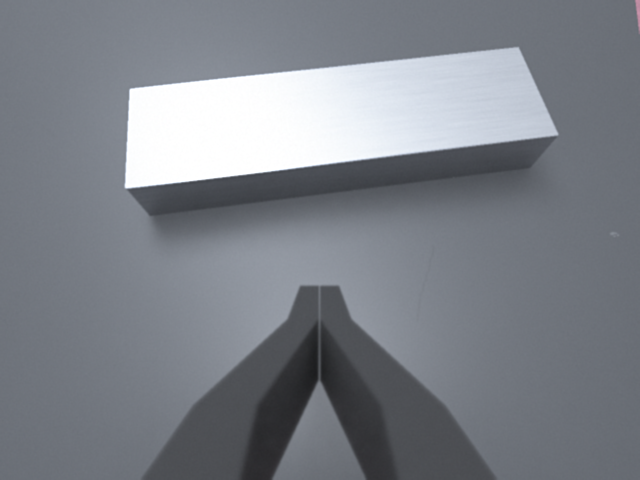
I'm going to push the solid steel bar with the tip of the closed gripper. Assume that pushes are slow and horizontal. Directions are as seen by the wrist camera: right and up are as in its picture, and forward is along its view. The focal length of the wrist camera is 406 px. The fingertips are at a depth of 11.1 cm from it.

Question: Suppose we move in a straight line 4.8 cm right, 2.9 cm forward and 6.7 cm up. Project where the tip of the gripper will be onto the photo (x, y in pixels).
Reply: [458, 102]

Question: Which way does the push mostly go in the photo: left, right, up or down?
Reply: up

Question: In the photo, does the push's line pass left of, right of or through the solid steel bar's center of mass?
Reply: Right of it

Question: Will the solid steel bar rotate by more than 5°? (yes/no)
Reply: yes

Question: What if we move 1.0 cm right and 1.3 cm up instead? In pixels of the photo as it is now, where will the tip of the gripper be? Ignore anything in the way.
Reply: [357, 267]

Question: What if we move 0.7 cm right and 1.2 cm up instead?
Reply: [344, 270]

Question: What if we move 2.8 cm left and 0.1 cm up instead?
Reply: [216, 309]
